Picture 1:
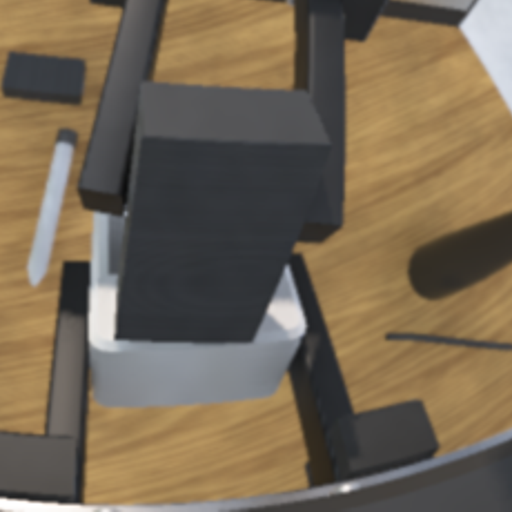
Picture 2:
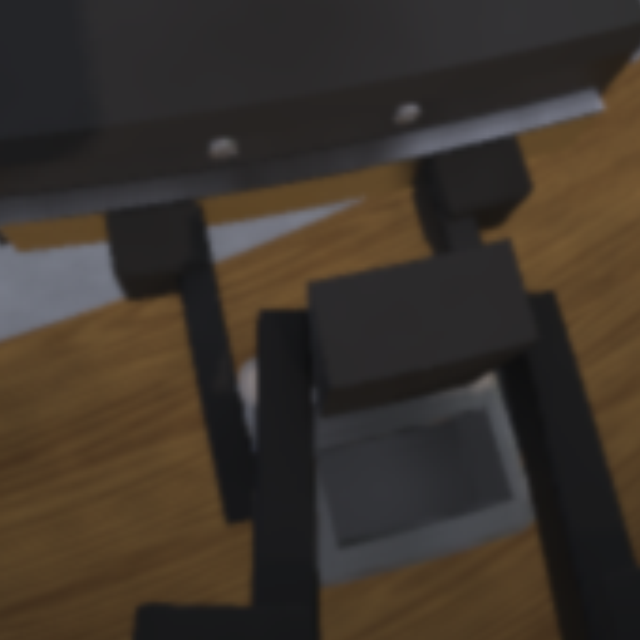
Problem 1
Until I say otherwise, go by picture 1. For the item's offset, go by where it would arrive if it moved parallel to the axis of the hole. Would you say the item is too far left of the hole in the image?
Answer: No
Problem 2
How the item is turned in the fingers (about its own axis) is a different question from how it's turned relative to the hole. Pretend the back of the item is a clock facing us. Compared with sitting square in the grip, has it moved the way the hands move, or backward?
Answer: It has moved backward, 9°.
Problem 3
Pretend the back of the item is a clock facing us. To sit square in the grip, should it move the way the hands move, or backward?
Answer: It should move the way the hands move, 9°.
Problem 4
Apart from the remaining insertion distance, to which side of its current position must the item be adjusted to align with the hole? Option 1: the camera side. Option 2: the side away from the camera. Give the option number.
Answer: 2
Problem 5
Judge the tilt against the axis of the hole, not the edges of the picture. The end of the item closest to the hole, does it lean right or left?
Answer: It leans left.
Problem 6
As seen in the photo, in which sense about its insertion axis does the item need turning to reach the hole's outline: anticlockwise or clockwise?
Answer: anticlockwise
